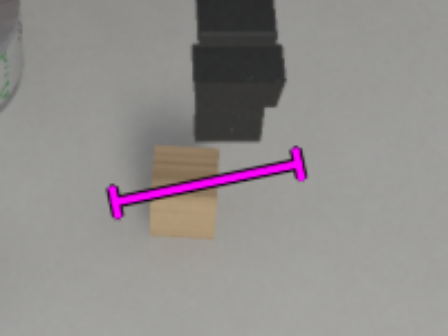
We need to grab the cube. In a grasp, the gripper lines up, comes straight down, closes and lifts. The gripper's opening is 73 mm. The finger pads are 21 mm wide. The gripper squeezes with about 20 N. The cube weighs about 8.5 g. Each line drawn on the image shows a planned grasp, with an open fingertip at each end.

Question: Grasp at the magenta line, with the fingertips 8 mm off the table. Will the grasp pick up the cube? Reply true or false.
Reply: true
